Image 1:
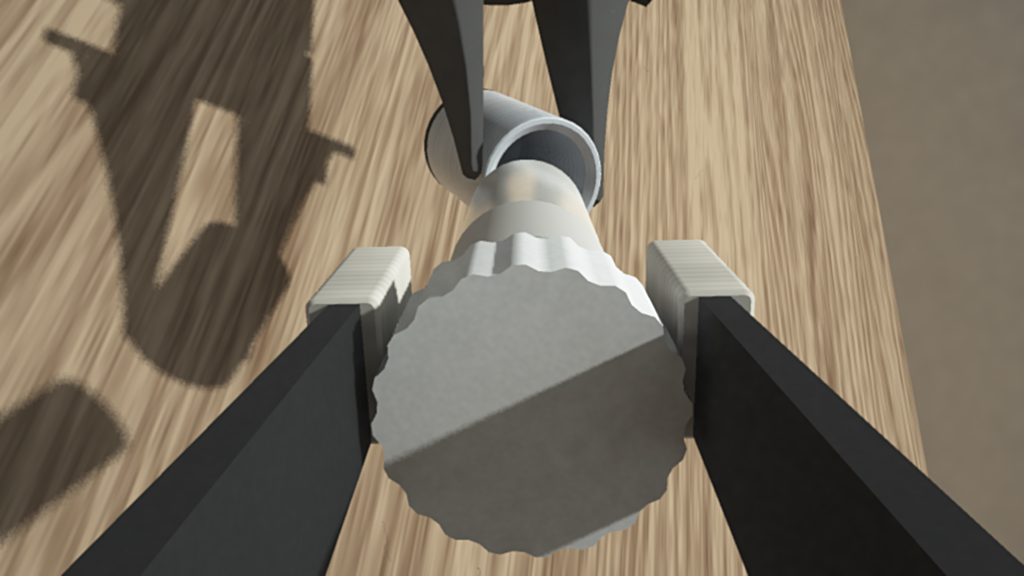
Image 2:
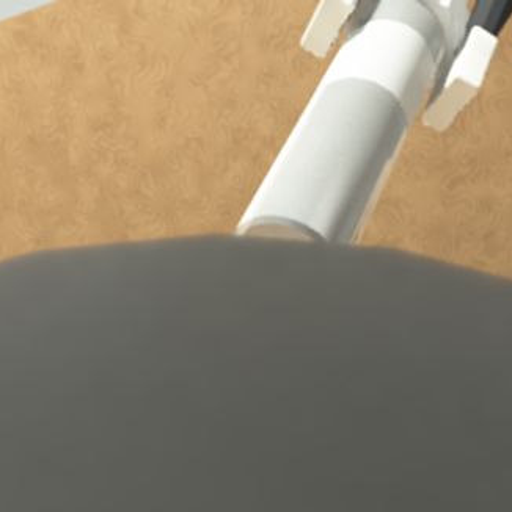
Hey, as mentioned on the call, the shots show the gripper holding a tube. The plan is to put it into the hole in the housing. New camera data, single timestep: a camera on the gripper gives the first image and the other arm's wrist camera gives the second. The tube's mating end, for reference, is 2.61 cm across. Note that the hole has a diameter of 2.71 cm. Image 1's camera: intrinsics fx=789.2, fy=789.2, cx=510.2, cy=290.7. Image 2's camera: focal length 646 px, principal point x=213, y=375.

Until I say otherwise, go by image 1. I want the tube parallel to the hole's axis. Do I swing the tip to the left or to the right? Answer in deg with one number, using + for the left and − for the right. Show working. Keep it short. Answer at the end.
Tip at x=526, y=217
50 mm back along its center line: x=528, y=277
If it were straight, that would be at x=644, y=299
The difference has a component of 106.7 px to the left
At about 5.33 px/mm, that's 106.7 / 5.33 = 20.0 mm
Its tail end leans asin(20.0 / 50) = 24° that way, so its tip points to the right
Answer: +24

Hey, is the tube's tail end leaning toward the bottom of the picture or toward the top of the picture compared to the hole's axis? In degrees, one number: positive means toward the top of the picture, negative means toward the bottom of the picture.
+6

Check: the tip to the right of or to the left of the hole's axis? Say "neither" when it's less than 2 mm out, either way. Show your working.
Tip at x=526, y=217, hole at x=543, y=183
Gap along the axis ≈ 24.9 mm
Pushed straight in, it lands at x=486, y=189
Its miss has a component of 57.5 px to the left
Scale that way ≈ 3.61 px/mm
Offset = 57.5 / 3.61 = 15.9 mm
Answer: Left

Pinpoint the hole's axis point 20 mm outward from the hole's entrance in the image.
x=579, y=204

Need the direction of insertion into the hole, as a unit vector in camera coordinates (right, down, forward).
[-0.39, -0.36, 0.85]

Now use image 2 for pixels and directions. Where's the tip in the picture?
x=284, y=263

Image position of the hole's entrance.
x=216, y=347

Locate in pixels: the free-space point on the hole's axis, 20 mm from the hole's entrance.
x=216, y=267

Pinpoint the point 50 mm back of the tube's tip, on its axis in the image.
x=355, y=126

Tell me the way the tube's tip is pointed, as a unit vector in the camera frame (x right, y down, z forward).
[-0.41, 0.79, -0.45]

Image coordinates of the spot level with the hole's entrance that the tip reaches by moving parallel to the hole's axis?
x=291, y=359

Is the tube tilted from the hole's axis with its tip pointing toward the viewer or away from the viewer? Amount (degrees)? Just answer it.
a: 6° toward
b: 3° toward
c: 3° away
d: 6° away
b

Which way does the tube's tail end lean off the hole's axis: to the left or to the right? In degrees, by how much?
Right, 24°

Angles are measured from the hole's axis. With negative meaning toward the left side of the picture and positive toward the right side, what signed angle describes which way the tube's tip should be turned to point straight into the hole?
+24°
